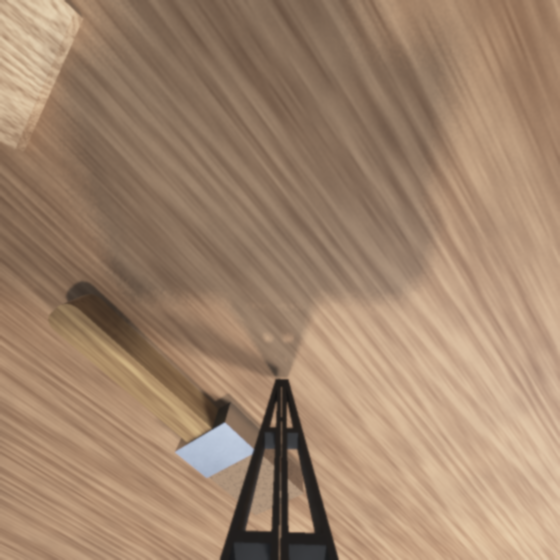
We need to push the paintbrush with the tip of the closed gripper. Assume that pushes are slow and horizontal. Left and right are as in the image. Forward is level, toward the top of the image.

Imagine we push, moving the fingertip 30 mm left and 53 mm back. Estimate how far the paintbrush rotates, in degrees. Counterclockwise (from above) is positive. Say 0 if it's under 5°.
-18

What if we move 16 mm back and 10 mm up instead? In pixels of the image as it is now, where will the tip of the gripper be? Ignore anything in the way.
(281, 423)
